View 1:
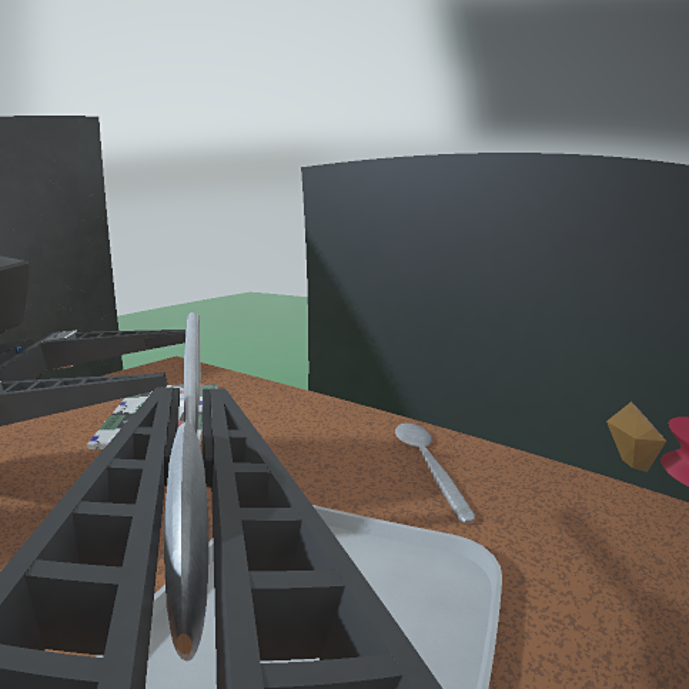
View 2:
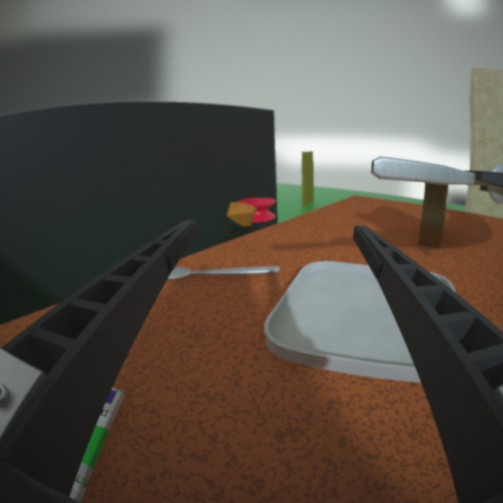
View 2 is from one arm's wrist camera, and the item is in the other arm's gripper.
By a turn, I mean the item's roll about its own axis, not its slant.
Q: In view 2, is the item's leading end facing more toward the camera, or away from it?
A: toward
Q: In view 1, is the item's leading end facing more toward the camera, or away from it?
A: away
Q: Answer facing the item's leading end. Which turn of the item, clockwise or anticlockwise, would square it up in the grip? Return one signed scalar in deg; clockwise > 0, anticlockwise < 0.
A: -4.2
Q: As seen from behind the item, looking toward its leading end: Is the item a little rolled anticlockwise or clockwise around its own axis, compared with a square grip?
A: anticlockwise
